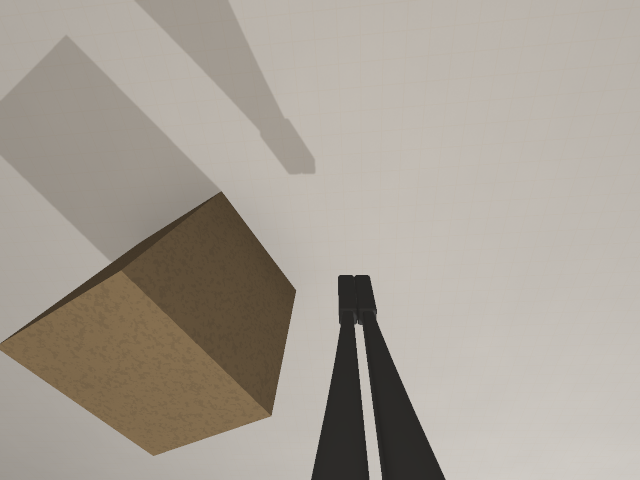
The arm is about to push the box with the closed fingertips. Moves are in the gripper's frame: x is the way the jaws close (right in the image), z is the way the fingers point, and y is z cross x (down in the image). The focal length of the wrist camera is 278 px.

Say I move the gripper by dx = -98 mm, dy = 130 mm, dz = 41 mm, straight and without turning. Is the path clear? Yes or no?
No
